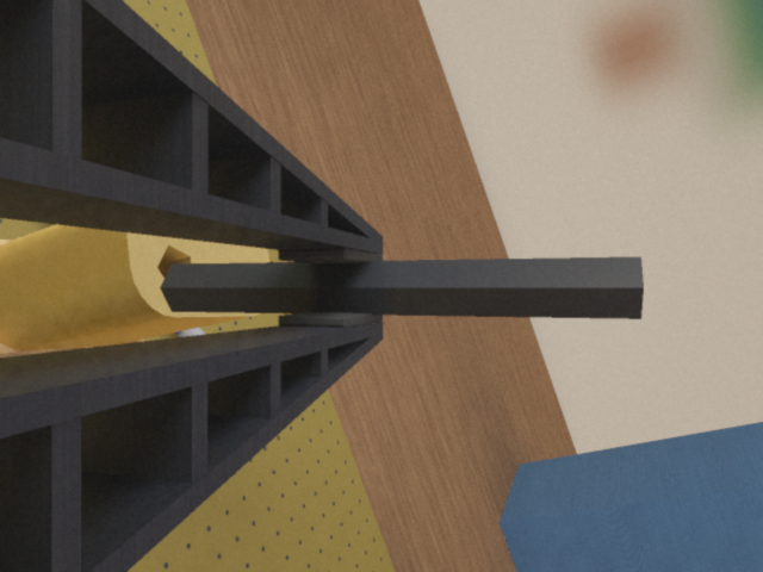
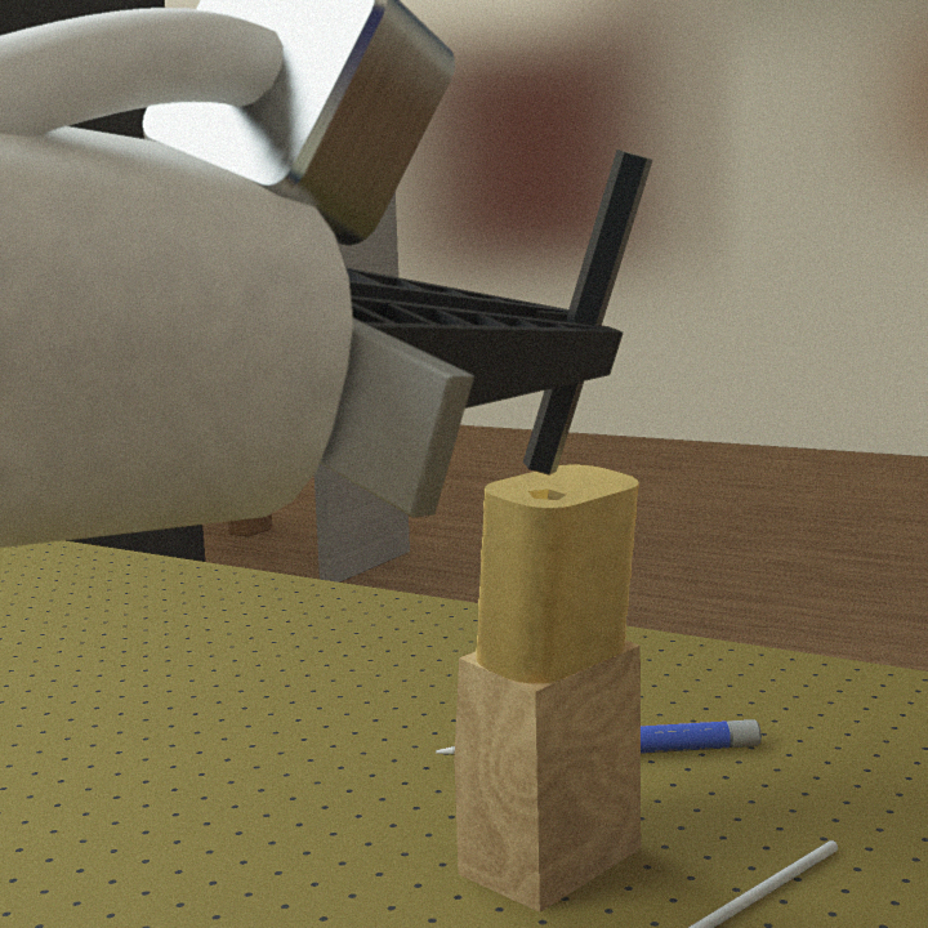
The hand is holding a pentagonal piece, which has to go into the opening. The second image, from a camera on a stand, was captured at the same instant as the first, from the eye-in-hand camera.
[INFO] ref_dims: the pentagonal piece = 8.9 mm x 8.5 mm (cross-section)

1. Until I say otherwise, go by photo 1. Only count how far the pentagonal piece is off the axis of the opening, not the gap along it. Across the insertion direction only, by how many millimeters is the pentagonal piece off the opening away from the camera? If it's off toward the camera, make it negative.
-12.9 mm
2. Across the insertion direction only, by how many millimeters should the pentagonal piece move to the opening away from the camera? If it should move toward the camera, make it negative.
+12.9 mm
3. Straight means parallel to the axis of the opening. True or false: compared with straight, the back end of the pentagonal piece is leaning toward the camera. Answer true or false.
false
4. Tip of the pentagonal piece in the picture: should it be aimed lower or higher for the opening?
lower
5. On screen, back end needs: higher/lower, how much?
Higher, 11.9°
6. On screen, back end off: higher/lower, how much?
Lower, 11.9°
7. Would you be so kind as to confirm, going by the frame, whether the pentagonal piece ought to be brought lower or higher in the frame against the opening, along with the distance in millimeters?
Higher, 3.6 mm
